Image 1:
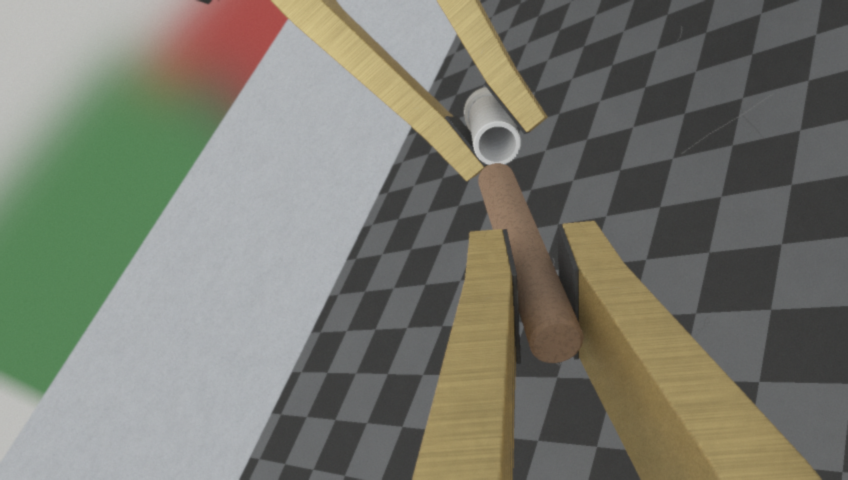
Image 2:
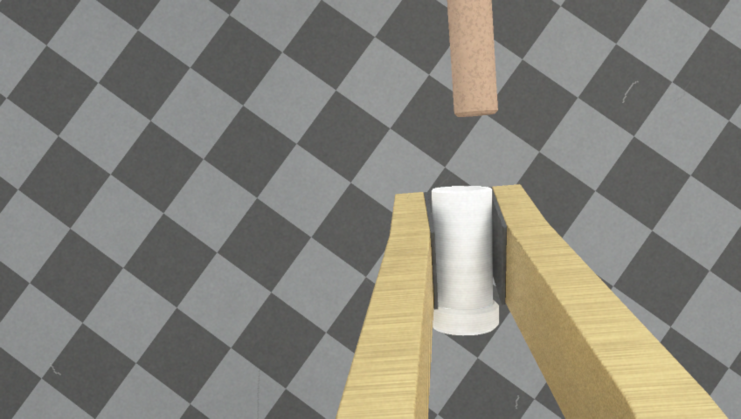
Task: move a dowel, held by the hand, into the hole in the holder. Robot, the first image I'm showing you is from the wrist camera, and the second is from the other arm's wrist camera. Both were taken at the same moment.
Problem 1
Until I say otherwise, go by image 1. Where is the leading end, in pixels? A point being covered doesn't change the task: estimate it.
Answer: (496, 178)

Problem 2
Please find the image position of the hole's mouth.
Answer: (497, 144)

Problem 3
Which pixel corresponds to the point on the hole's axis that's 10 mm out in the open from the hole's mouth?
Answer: (499, 155)

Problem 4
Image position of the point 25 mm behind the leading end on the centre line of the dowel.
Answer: (509, 213)

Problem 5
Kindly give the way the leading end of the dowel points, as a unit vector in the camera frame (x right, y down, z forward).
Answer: [-0.06, -0.46, 0.89]

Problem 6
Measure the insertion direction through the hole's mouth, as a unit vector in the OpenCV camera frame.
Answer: [0.00, -0.46, 0.89]

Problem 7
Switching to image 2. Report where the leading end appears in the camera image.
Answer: (476, 115)

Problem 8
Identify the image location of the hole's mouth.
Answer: (461, 188)

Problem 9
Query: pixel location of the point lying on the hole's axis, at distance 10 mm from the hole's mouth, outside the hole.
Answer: (461, 149)

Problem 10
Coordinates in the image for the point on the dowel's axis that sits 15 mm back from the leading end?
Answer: (472, 55)

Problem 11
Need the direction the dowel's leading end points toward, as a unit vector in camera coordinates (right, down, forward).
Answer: [0.07, 0.99, 0.08]

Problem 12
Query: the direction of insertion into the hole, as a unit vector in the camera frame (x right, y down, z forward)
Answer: [0.03, 0.99, 0.12]

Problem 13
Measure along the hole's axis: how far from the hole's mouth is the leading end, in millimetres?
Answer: 19 mm

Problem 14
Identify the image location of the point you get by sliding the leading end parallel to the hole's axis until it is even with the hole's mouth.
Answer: (476, 187)

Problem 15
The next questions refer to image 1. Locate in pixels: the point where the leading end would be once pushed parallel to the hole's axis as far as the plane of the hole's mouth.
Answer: (491, 156)

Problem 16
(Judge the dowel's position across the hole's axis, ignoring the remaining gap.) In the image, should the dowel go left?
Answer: No

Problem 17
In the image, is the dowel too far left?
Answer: Yes

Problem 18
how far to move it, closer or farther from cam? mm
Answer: closer, 4 mm

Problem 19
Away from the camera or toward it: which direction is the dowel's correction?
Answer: Toward the camera.

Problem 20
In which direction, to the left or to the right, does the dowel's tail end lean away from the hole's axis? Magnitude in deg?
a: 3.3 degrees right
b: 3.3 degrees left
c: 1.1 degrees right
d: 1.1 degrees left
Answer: a

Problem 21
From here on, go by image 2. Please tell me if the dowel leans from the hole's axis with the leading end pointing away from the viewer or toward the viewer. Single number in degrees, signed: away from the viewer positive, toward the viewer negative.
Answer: -1.8
